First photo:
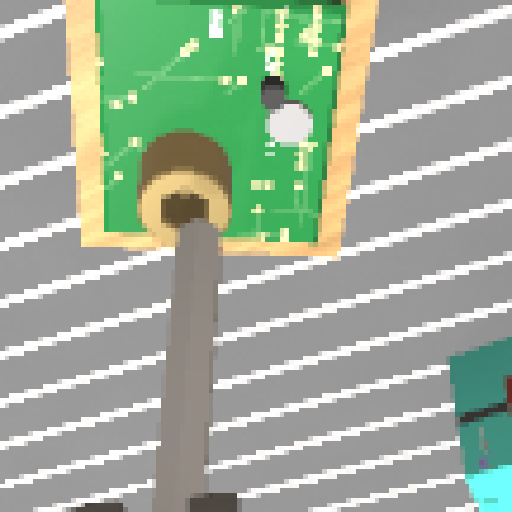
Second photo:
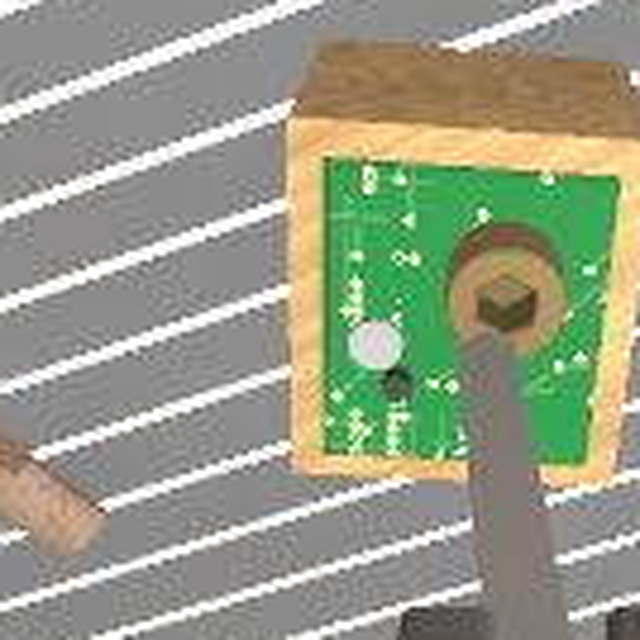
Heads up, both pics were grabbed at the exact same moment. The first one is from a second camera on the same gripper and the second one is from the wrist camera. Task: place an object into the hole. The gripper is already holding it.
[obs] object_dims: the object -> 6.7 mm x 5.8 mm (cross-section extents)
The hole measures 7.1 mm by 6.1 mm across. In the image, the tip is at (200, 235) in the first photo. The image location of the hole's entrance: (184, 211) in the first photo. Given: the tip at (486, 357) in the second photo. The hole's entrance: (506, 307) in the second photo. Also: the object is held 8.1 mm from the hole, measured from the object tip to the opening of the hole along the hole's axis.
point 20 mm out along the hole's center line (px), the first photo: (183, 306)
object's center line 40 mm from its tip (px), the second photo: (518, 577)
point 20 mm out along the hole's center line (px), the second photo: (512, 392)
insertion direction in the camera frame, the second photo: [-0.04, -0.50, 0.86]
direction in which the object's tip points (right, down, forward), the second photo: [-0.09, -0.48, 0.87]
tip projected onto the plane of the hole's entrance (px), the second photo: (485, 325)
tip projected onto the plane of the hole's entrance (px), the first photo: (200, 198)
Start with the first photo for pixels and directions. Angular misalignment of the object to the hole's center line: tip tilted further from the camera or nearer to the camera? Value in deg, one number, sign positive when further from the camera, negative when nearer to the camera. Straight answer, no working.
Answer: -2
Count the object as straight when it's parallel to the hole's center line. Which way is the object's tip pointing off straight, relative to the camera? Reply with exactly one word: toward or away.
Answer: toward
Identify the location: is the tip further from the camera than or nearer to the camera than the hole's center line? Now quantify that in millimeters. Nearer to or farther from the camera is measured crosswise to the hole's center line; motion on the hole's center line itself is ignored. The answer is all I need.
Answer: nearer, 2 mm
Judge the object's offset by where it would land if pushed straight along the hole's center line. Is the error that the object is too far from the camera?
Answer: No
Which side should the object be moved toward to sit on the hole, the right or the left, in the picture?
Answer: left
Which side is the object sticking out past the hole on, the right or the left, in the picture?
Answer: right
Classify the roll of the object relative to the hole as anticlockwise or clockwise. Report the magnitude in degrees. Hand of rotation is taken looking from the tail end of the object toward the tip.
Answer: anticlockwise, 5°
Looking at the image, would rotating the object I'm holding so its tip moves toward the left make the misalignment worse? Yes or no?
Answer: No
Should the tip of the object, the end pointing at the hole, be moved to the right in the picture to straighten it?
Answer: No
